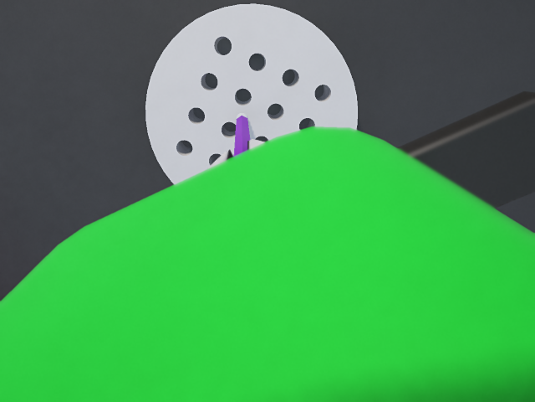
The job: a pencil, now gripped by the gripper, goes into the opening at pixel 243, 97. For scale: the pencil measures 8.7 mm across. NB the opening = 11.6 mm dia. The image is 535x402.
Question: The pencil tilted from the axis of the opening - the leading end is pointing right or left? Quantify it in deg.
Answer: left, 1.2°

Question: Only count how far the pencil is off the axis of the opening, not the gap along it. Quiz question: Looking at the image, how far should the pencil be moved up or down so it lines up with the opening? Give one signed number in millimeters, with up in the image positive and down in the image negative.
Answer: +15 mm

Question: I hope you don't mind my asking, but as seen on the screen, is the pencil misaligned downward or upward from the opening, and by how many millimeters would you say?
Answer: Downward, 15 mm

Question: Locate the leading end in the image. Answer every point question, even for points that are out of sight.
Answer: (242, 118)

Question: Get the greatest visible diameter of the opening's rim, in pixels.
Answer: 17 px

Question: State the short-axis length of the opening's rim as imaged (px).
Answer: 17 px

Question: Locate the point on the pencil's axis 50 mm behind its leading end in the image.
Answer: (242, 131)

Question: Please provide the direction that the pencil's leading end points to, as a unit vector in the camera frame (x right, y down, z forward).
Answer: [-0.07, -0.34, 0.94]

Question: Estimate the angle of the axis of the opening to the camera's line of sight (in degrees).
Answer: 5.4°

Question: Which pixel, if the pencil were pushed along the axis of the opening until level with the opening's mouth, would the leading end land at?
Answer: (242, 118)

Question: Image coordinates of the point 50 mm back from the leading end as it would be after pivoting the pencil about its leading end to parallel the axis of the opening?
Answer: (240, 131)
